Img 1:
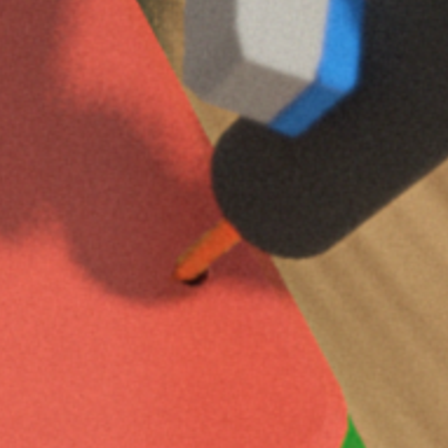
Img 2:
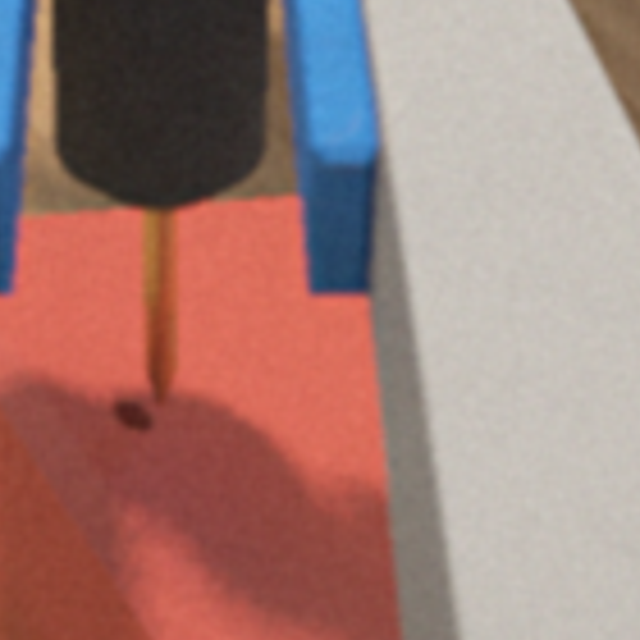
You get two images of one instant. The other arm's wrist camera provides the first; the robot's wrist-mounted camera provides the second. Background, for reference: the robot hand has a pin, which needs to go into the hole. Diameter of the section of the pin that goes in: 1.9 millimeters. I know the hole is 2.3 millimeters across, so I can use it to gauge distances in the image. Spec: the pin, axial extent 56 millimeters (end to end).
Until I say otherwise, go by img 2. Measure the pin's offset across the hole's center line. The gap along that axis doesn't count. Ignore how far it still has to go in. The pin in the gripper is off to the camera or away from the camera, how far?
Away from the camera, 1.5 mm.
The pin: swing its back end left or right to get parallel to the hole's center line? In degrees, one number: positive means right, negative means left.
21
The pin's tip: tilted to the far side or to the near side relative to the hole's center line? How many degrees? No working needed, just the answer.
far side, 7°
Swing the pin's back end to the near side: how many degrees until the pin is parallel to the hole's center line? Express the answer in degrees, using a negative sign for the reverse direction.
-7
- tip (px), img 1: [171, 280]
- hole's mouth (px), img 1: [193, 271]
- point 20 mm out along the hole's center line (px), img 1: [210, 138]
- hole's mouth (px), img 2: [133, 414]
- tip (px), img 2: [161, 406]
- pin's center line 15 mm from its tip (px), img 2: [160, 185]
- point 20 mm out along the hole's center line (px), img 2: [282, 132]
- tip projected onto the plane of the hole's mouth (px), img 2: [159, 408]
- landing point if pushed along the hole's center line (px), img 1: [171, 281]
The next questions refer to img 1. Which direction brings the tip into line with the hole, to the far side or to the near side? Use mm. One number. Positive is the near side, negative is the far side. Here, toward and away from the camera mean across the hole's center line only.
-1.1
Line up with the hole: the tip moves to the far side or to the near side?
far side
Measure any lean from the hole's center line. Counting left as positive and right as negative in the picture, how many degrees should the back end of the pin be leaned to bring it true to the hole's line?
22°
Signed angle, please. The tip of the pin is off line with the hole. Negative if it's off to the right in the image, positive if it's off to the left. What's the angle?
22°
